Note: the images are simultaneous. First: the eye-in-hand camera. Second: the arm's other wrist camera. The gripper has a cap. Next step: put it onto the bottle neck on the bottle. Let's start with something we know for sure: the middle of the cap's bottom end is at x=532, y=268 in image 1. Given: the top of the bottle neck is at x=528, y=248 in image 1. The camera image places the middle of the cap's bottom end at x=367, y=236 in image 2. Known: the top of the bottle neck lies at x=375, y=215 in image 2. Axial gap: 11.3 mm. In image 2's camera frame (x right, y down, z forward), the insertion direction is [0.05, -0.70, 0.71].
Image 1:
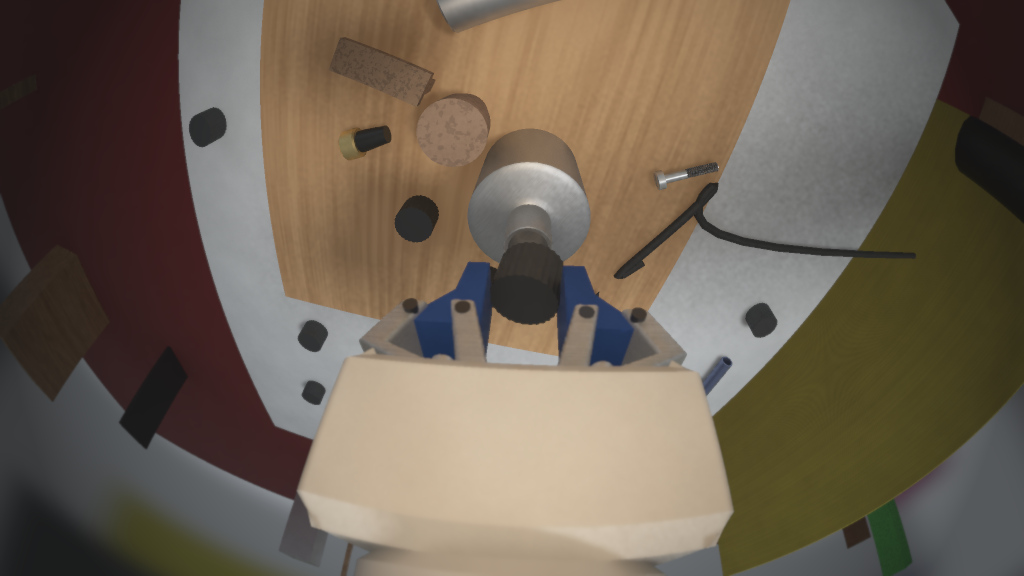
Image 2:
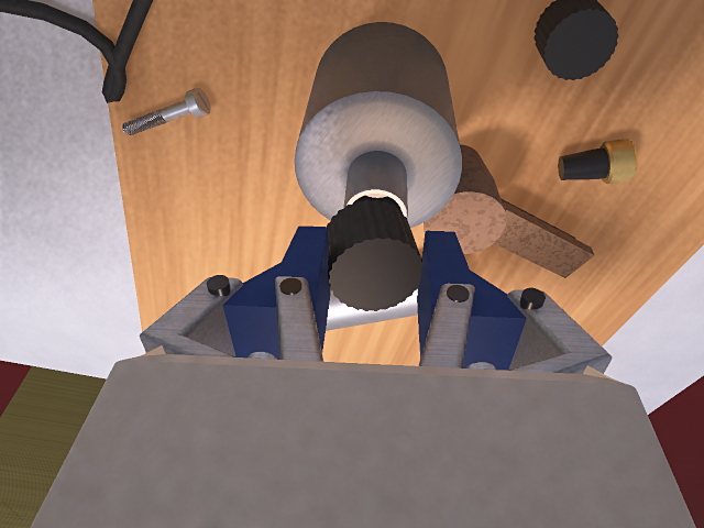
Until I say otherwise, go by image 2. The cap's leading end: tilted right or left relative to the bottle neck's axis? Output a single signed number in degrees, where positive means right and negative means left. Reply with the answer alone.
-10
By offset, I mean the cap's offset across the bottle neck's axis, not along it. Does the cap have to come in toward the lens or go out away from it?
out
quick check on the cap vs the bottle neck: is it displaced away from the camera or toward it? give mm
toward the camera, 1.3 mm
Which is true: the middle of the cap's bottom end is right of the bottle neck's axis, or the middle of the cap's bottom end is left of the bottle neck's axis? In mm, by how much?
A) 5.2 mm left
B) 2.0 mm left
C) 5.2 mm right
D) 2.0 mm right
B
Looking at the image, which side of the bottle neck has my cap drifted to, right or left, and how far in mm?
Left, 2.0 mm
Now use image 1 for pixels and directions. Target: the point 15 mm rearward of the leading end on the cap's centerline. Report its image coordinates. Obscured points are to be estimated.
x=524, y=296
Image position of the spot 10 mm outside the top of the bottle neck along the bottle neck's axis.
x=527, y=263
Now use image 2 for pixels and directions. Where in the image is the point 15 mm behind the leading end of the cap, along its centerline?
x=375, y=271
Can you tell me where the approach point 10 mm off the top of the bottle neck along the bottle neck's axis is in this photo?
x=374, y=237
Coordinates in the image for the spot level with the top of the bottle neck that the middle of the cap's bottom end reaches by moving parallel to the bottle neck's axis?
x=368, y=211
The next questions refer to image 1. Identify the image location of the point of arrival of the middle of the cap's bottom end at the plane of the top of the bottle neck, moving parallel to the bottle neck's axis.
x=533, y=251
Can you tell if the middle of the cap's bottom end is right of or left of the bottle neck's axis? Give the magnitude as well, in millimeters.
Right, 2.0 mm
